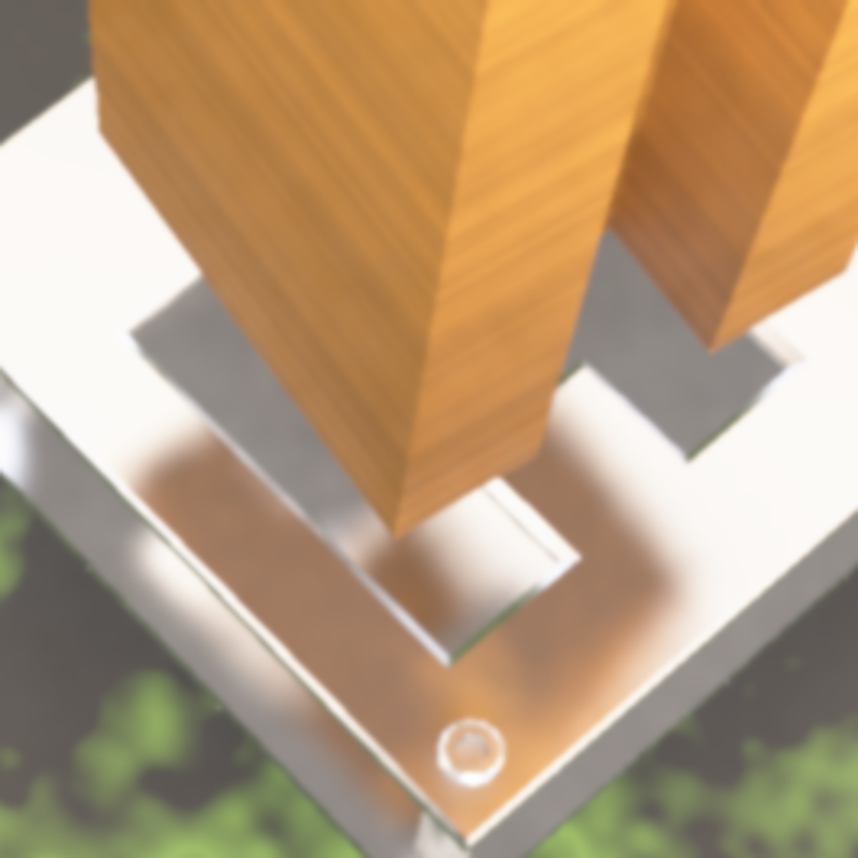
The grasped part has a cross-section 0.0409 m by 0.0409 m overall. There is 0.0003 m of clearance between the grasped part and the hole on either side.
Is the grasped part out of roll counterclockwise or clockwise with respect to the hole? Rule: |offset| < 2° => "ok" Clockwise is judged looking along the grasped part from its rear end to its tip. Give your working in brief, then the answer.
Across its tip, its midline runs from (241, 329) to (684, 78)
Matched to the hole, that would run from (267, 360) to (657, 50)
So it's rolled about 9° clockwise
Final answer: clockwise
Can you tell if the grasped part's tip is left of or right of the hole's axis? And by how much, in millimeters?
left, 1.5 mm
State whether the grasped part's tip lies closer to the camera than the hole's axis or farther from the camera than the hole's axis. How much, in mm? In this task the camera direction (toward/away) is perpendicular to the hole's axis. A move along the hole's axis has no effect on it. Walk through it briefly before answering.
Tip at (466, 201), hole at (458, 343)
Gap along the axis ≈ 28.6 mm
Pushed straight in, it lands at (433, 383)
Its miss has a component of 44.5 px closer to the camera
Scale that way ≈ 10.11 px/mm
Offset = 44.5 / 10.11 = 4.4 mm
Final answer: closer, 4.4 mm
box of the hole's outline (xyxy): [158, 66, 758, 645]
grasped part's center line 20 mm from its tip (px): (496, 39)
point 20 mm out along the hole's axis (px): (482, 217)
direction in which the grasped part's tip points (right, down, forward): [0.01, 0.33, 0.94]
